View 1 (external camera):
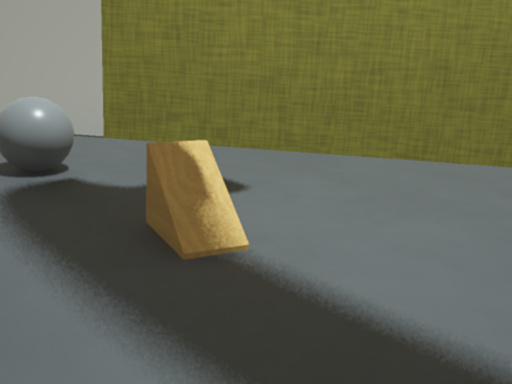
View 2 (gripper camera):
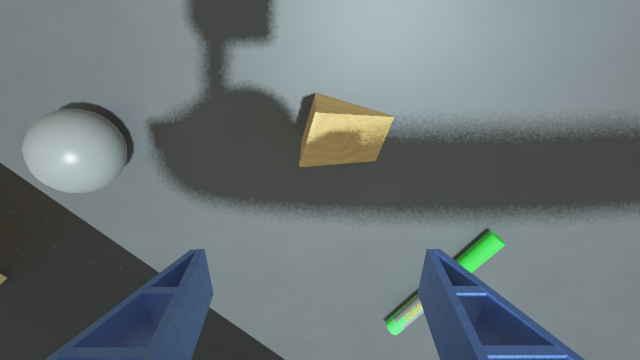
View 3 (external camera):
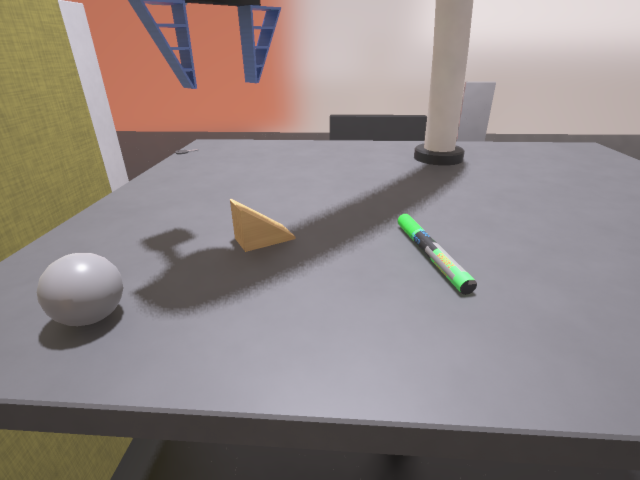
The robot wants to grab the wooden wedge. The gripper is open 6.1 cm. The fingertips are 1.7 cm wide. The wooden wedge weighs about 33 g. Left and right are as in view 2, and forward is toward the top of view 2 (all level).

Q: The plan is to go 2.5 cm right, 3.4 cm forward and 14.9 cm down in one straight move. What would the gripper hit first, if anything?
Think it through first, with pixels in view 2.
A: Path of the gripper's tip: (316, 272) to (355, 64)
Height above the table: 16.1 cm to 1.2 cm
Nothing is in the way.
Answer: Nothing
